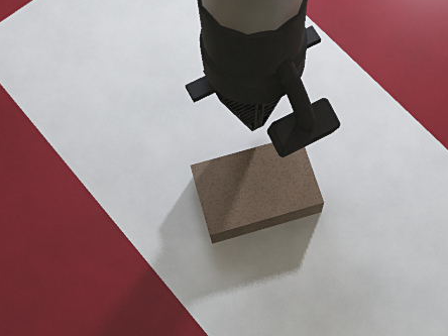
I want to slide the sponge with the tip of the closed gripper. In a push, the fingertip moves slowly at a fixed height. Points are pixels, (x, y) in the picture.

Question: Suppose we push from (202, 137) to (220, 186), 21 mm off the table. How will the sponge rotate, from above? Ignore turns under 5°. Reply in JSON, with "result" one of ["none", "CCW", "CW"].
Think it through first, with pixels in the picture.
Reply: In the picture, it goes mostly down.
The center of mass is at (256, 188).
The push's line passes left of the center of mass.
Pushing down, left of the center of mass, turns it counterclockwise.
Answer: {"result": "CCW"}
